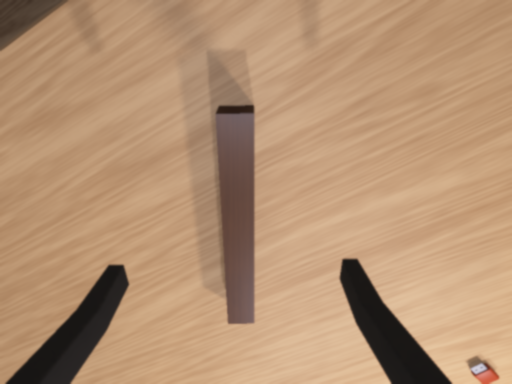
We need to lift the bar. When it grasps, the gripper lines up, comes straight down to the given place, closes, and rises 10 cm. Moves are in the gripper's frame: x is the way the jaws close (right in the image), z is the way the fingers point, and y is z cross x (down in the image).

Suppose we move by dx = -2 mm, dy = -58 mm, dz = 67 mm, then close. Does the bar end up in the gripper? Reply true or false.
true
